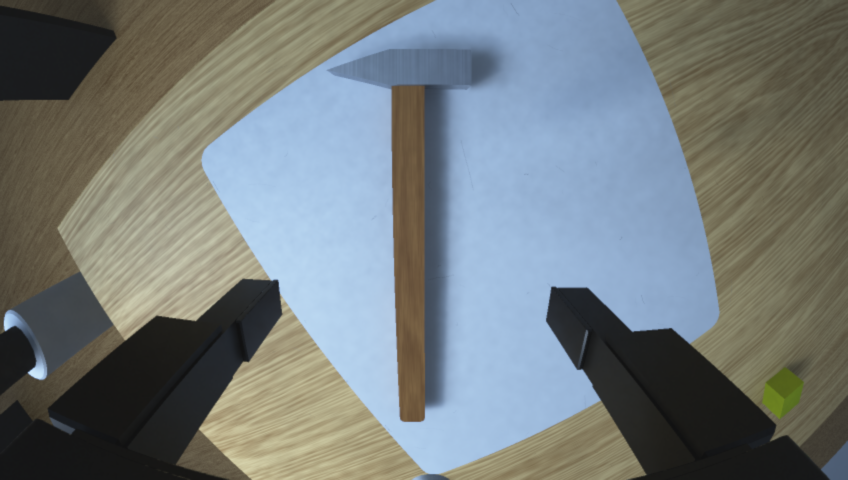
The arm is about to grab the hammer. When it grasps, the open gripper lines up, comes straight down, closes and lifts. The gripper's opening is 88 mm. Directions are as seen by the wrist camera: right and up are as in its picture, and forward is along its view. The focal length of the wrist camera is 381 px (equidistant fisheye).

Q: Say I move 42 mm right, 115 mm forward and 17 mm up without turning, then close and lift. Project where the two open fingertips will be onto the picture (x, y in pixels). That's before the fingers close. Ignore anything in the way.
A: [415, 242] and [552, 245]

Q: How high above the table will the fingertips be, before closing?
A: 7 mm

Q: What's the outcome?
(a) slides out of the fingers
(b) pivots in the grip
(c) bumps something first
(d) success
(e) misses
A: c

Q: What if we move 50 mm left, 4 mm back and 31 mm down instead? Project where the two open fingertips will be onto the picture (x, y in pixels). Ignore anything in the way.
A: [165, 371] and [395, 399]

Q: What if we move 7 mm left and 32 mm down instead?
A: [269, 385] and [524, 394]
